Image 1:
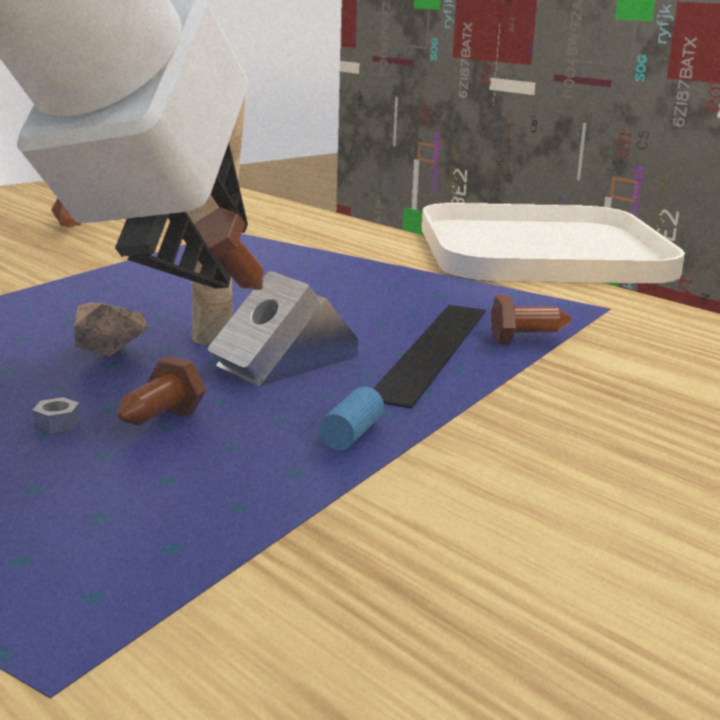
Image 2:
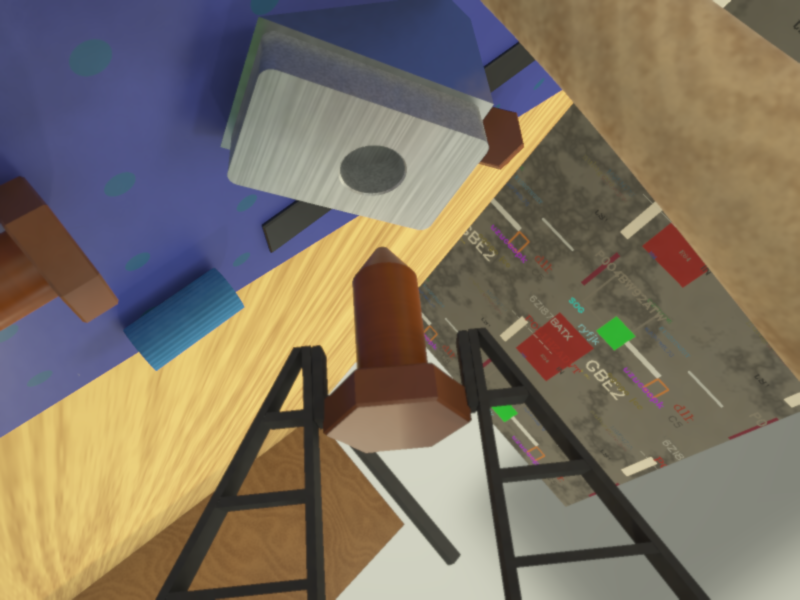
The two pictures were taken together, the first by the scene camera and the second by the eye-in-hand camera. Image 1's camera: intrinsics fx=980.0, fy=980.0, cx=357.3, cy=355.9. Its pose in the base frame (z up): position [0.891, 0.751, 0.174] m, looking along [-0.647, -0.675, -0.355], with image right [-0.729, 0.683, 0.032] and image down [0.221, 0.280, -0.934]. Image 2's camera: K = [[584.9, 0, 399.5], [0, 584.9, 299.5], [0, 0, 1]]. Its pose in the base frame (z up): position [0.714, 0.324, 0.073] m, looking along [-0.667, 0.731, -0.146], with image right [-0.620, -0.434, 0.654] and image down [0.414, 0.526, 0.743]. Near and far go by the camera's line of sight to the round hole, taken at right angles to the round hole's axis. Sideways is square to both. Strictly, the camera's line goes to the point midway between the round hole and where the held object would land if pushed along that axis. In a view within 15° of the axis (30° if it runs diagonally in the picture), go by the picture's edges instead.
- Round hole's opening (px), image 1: [264, 311]
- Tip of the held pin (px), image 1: [260, 287]
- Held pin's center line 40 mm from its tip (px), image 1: [211, 230]
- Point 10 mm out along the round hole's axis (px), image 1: [253, 298]
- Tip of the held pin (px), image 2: [382, 251]
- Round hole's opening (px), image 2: [372, 171]
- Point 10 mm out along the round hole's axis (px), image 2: [375, 205]
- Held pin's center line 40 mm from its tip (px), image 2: [398, 428]
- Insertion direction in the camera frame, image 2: [-0.09, -0.83, 0.55]
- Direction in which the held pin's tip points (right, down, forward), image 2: [-0.09, -0.83, 0.55]
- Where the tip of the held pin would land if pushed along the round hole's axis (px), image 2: [376, 195]
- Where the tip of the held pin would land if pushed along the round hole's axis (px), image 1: [278, 308]

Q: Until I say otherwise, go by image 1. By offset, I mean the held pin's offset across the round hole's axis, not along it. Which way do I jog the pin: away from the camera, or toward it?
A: away

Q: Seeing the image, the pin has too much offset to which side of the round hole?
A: The right

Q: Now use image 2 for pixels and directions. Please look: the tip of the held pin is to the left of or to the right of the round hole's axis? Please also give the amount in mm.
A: Right, 0.5 mm

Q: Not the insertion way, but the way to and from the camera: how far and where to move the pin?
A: 7.7 mm closer to the camera
